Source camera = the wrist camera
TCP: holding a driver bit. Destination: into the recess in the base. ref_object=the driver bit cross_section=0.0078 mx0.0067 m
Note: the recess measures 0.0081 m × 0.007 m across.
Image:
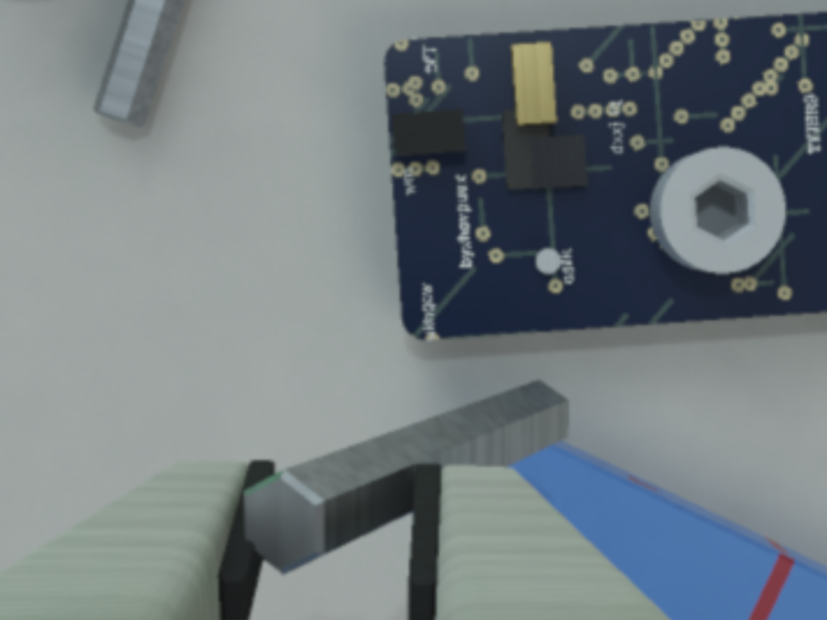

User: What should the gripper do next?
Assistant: Swing the driver bit's tail end 24° right, pivoting on its leading end. Roll it 5° counterclockwise, as seen from its tail end. Shift the driver bit 26.5 mm right and 22.5 mm toward the top of the picture. Then slide it straight in.

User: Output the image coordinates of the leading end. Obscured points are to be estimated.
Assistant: x=540, y=415

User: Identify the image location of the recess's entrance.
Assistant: x=723, y=210

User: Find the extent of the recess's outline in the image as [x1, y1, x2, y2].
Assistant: [696, 181, 749, 238]

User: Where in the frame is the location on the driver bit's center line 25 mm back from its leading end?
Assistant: x=440, y=456

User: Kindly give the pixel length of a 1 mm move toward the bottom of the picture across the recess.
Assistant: 7.5

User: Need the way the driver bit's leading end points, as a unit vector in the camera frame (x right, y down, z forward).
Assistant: [0.40, -0.04, 0.92]

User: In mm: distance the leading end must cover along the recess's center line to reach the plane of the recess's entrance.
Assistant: Unclear when looking along the axis: probably 24 to 44 mm. A look from the side would help.

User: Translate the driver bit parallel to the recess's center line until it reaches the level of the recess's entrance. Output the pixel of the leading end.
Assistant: x=523, y=379

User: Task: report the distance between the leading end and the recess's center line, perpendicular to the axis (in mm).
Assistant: 34.8 mm
